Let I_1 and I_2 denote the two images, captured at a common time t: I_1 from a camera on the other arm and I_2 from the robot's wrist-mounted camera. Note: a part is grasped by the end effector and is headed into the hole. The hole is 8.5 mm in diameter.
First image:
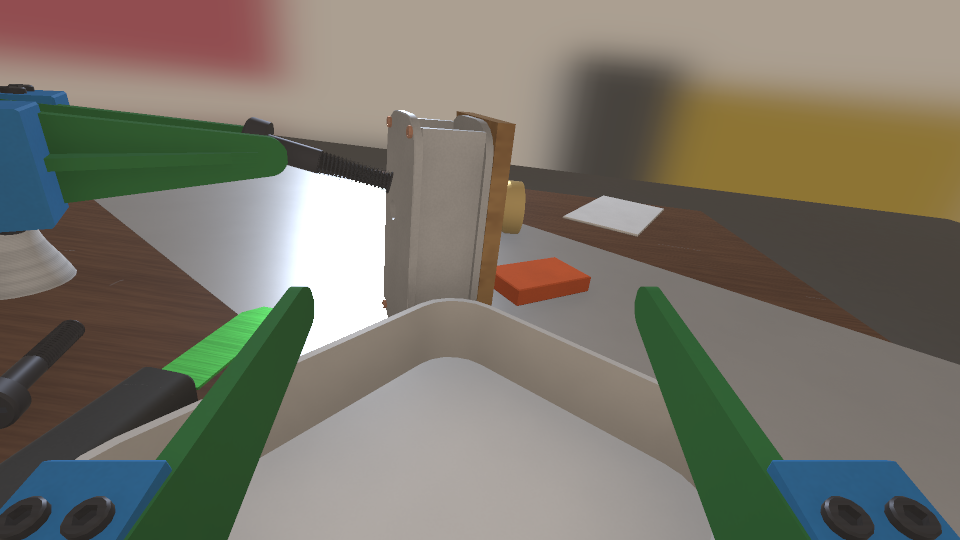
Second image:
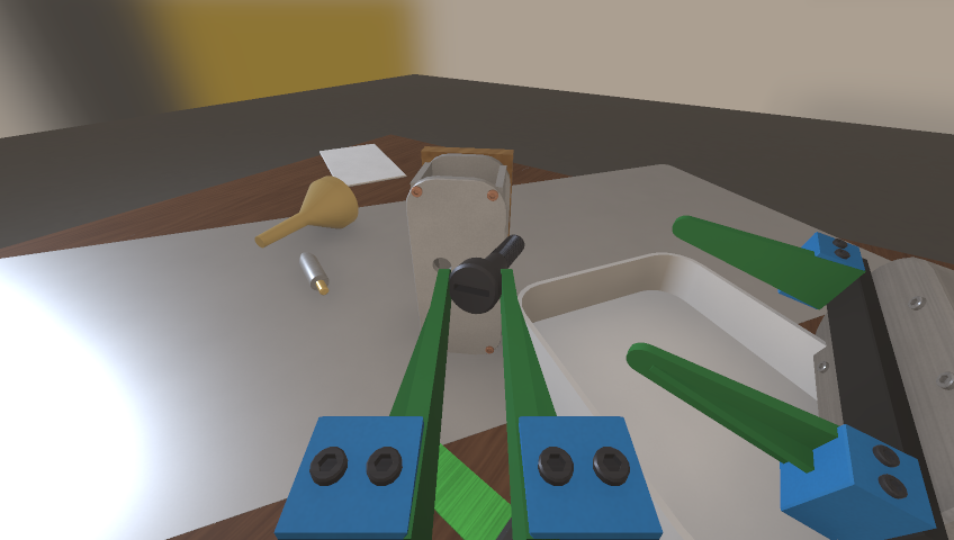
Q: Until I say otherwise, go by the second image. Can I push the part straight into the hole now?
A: No. Tilt the part's tail end 15.9° to the right and 10.4° away from the viewer, pivoting on its tip. Shift the part 27 mm to the left and 25 mm away from the viewer. Then slide it straight in.
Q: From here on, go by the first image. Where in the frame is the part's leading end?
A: (390, 182)
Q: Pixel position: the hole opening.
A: (392, 209)
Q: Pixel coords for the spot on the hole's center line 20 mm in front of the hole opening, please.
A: (344, 210)
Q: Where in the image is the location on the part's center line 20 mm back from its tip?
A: (330, 165)
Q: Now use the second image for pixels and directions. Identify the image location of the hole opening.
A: (441, 265)
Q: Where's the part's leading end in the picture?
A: (515, 244)
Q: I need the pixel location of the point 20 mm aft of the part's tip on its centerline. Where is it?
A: (499, 260)
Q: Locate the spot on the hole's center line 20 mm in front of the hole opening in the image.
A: (431, 294)
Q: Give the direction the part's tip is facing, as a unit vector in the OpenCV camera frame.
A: [0.34, -0.31, 0.89]
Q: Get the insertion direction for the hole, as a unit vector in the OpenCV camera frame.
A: [0.12, -0.54, 0.83]
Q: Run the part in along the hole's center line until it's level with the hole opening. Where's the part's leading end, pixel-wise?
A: (516, 232)
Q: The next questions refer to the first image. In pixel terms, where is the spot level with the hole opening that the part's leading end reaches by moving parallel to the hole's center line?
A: (416, 183)
